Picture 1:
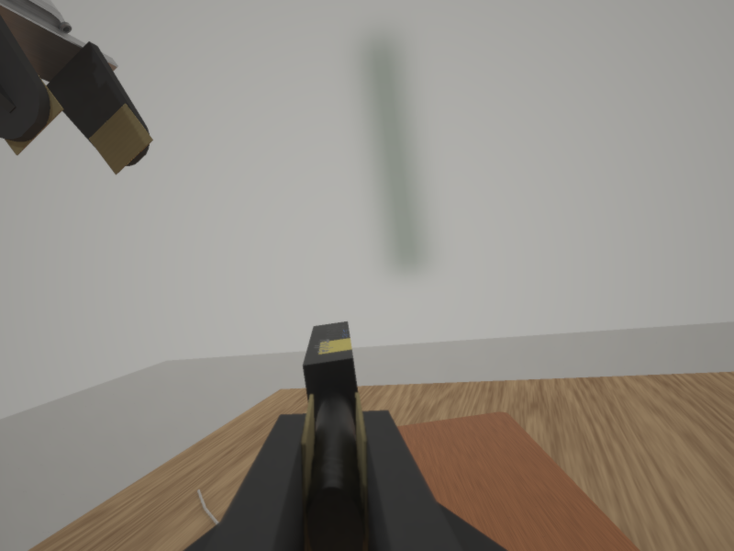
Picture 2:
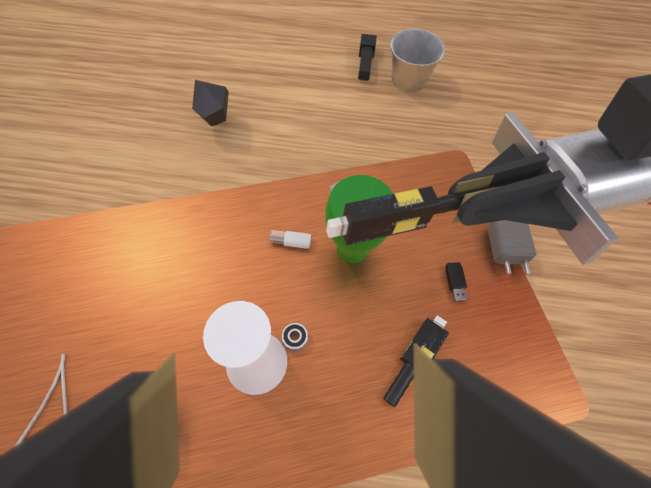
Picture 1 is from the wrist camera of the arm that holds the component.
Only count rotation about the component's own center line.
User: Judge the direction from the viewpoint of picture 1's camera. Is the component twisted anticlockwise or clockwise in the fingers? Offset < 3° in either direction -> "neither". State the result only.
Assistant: anticlockwise
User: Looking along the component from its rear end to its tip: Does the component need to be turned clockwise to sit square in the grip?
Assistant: yes
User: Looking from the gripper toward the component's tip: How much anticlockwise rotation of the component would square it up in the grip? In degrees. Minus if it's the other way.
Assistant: -6.8
